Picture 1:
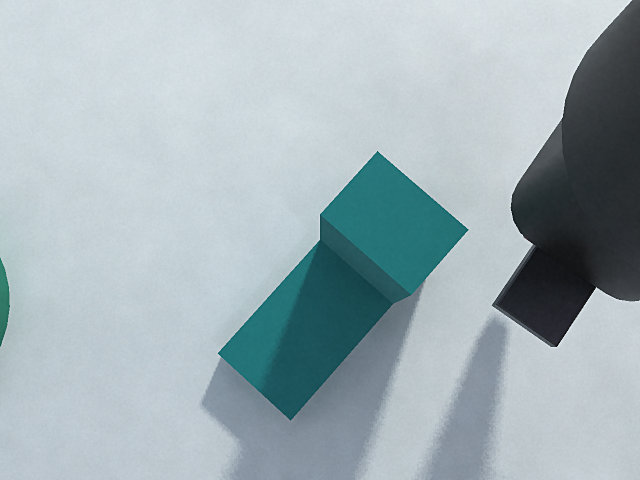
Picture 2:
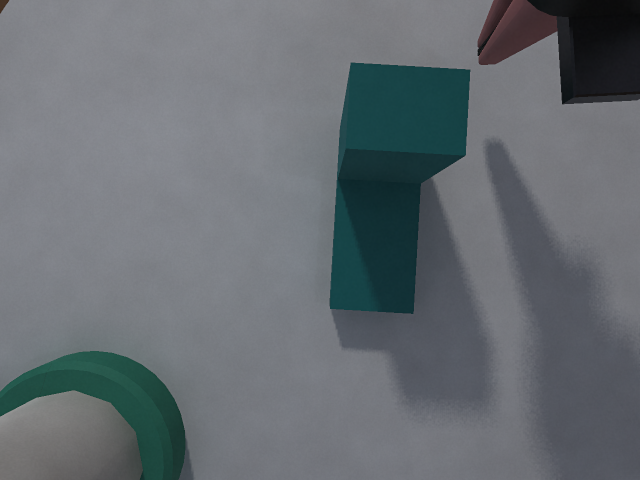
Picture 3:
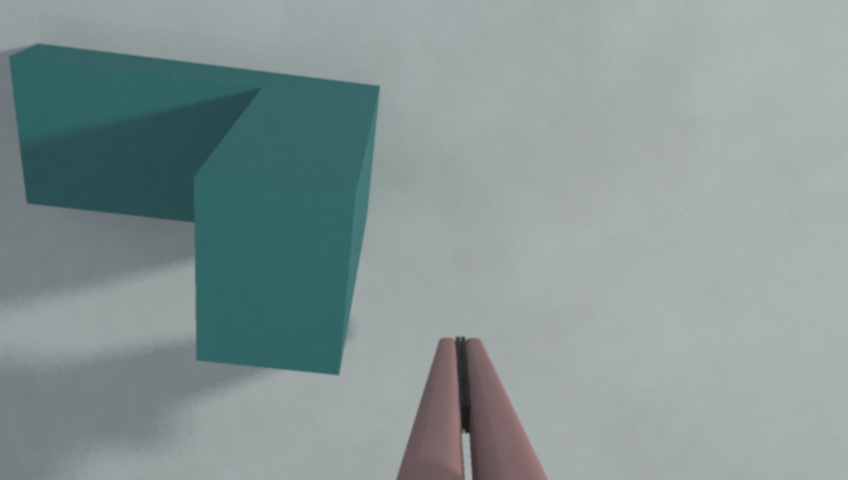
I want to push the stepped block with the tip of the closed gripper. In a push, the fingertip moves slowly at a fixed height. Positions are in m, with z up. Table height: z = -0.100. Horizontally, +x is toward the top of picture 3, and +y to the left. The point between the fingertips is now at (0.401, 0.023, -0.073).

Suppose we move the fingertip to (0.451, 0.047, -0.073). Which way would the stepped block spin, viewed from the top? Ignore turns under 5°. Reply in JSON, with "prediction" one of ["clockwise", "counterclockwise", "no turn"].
{"prediction": "counterclockwise"}
